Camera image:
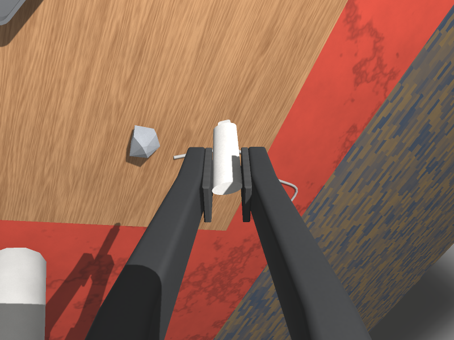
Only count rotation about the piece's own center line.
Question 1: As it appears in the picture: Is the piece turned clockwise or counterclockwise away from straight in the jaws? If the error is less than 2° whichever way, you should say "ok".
counterclockwise
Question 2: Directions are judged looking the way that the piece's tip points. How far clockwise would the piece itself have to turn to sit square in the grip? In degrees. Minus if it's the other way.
14.1
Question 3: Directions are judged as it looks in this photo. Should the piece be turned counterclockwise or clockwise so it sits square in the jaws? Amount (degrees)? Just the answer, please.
clockwise, 14.1°
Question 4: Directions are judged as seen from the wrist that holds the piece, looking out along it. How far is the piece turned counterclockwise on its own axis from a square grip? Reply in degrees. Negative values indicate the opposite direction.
14.1
